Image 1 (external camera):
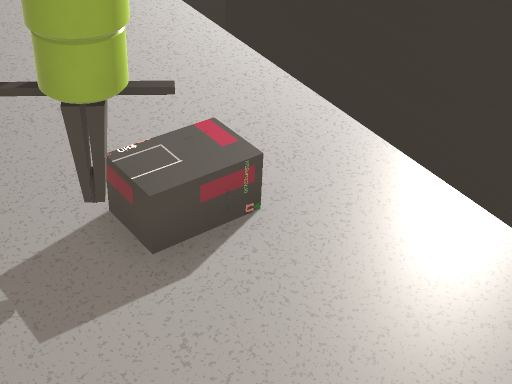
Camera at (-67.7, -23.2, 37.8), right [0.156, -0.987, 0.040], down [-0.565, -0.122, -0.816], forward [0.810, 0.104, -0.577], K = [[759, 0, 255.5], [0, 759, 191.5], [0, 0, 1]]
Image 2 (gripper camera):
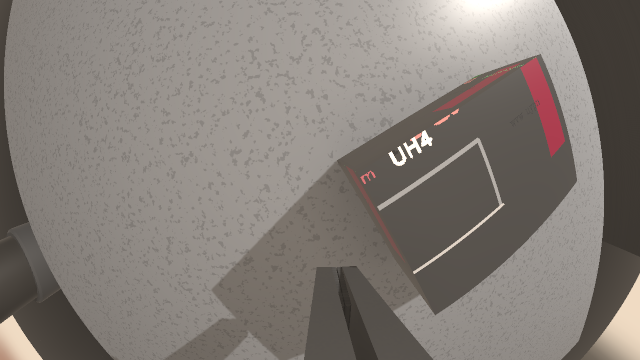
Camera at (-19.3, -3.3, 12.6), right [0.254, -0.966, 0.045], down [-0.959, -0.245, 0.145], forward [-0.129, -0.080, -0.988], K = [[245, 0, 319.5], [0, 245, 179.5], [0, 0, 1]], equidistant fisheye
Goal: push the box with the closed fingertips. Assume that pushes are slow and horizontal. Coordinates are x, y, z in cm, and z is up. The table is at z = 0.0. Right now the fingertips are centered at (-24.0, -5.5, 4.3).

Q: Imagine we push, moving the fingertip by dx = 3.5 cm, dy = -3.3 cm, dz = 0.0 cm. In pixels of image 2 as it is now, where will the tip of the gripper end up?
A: (438, 215)

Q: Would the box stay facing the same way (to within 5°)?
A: Yes.

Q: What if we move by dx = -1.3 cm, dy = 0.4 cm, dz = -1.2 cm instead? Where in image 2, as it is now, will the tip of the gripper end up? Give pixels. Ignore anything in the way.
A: (316, 288)

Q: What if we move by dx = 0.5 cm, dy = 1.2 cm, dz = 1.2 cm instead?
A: (307, 281)

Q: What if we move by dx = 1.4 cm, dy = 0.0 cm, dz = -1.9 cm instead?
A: (339, 231)

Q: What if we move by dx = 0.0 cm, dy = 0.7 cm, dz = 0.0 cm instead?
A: (319, 277)

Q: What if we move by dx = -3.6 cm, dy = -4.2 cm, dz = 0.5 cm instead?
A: (397, 356)
